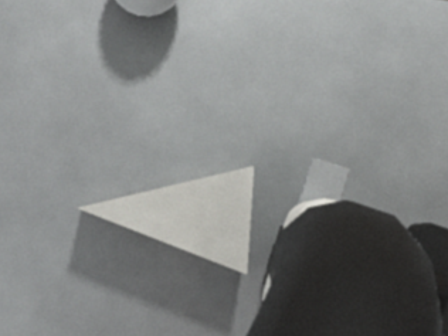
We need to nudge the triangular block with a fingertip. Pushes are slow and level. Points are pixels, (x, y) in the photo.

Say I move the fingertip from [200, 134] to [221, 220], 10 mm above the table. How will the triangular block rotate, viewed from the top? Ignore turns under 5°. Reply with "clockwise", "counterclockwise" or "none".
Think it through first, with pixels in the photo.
In the photo, it goes mostly down.
The center of mass is at [191, 216].
The push's line passes right of the center of mass.
Pushing down, right of the center of mass, turns it clockwise.
Answer: clockwise
